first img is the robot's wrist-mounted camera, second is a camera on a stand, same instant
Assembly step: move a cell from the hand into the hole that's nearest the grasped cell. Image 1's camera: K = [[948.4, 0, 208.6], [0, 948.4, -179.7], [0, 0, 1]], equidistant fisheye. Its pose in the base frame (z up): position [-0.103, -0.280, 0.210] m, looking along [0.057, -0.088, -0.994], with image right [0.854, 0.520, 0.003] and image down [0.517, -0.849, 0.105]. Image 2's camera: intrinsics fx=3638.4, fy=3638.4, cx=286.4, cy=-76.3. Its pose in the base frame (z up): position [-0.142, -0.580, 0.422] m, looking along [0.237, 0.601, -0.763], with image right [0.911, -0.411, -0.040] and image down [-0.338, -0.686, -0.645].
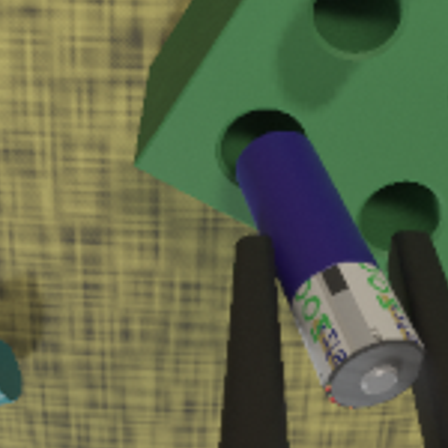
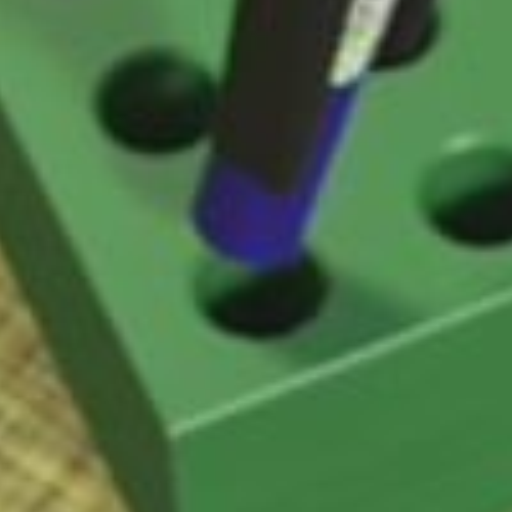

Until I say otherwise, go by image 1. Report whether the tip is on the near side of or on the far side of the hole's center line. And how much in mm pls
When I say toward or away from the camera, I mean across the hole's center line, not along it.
near side, 2 mm
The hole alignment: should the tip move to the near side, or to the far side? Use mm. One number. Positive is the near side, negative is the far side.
-2
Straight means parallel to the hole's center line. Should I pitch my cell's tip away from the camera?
Yes.
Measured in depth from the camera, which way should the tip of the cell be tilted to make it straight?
Away from the camera
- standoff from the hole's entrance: 10 mm
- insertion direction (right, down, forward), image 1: [0.00, -0.11, 0.99]
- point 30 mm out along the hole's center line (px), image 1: [276, 233]
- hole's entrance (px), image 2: [258, 280]
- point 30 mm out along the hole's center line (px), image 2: [246, 134]
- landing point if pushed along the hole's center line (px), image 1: [271, 139]
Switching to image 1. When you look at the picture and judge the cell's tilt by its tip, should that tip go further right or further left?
The tip should go further right.
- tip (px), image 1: [275, 163]
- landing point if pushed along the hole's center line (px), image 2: [250, 266]
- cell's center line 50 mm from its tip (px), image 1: [377, 376]
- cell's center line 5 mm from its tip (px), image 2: [255, 194]
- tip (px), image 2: [246, 220]
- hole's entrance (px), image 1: [264, 150]
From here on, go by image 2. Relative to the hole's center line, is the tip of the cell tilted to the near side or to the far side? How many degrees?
near side, 3°
